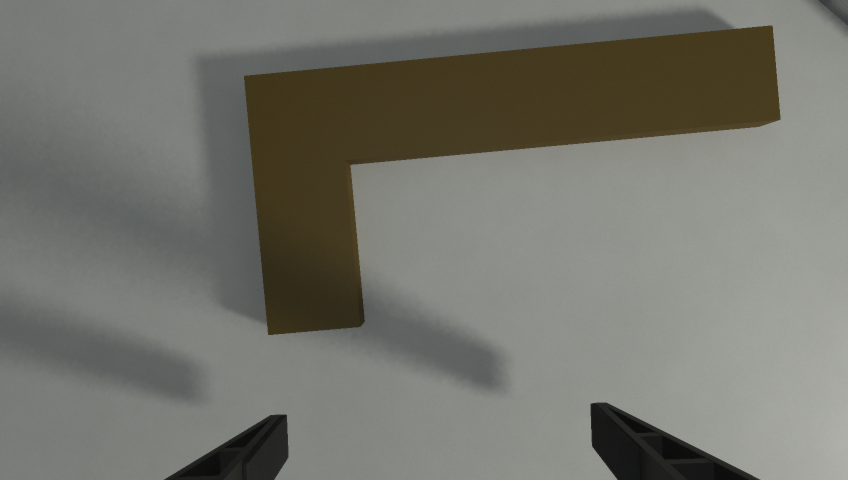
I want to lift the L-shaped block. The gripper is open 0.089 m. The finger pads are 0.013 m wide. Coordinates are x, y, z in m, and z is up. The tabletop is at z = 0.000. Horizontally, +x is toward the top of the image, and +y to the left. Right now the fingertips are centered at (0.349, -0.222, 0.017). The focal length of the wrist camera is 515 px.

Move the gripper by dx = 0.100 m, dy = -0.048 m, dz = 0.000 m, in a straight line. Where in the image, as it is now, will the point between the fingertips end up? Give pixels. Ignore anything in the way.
(602, 90)

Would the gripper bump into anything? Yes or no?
No
